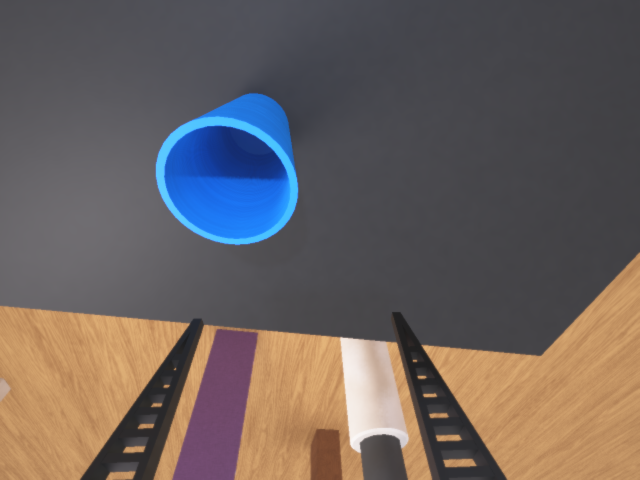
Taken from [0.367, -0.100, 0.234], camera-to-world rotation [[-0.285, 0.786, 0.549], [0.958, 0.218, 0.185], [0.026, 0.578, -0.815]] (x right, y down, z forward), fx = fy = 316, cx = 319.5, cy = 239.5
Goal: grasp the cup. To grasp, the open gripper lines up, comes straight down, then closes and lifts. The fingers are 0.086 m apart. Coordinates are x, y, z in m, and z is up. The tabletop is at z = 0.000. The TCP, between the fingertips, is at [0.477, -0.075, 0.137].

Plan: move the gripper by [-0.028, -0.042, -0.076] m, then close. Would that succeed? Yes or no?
Yes

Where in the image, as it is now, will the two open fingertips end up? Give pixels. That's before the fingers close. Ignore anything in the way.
[168, 174] and [316, 170]

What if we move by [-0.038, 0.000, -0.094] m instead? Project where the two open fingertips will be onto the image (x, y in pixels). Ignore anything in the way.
[248, 166] and [384, 162]

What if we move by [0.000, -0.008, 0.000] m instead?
[185, 318] and [376, 312]

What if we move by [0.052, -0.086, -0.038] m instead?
[63, 302] and [209, 298]

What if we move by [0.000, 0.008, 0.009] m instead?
[215, 341] and [411, 334]
